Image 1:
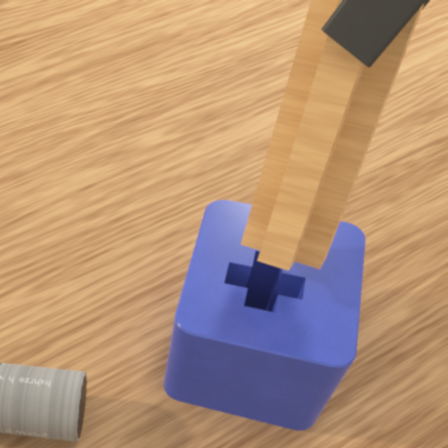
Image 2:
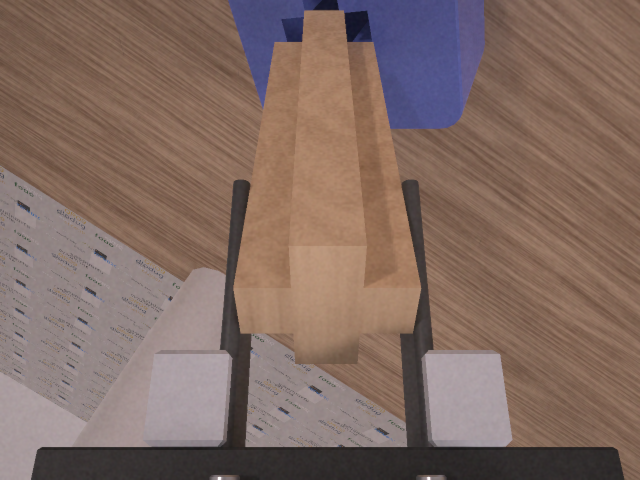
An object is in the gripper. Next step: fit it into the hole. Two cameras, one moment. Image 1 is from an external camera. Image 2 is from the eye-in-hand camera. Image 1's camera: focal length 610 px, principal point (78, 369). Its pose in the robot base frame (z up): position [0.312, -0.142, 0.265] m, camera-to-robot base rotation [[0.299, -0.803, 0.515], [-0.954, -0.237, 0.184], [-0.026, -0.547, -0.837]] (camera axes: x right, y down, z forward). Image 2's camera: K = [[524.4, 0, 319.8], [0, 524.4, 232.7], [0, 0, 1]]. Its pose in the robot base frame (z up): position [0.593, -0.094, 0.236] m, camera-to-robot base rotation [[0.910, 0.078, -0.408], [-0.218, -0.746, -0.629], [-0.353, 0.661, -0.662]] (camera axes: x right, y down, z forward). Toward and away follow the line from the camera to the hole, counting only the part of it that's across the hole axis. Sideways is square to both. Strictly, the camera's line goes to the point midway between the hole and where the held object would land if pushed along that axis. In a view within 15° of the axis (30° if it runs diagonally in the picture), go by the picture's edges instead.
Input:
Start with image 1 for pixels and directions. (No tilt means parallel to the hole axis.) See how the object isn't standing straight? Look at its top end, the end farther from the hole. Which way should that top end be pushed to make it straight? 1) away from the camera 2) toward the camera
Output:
2
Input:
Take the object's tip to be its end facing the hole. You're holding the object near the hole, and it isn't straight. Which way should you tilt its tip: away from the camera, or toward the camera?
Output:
away
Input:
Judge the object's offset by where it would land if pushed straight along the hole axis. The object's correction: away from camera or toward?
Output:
Toward the camera.
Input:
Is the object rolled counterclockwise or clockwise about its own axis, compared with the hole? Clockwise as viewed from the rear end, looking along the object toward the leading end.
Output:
clockwise
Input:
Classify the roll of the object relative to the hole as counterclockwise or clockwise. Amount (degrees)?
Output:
13° clockwise
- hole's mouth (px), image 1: (265, 280)
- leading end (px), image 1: (283, 251)
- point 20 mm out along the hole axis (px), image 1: (275, 248)
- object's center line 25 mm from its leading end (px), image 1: (302, 195)
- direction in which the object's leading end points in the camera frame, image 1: [-0.10, 0.79, 0.60]
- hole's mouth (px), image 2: (326, 33)
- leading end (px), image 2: (323, 60)
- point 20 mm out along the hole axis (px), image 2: (306, 56)
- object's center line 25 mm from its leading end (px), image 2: (324, 92)
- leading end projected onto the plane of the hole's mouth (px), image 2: (338, 41)
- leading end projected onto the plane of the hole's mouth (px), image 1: (274, 275)
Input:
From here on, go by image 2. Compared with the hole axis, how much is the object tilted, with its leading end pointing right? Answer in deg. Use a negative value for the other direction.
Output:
-14
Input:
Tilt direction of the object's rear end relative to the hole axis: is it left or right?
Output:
right
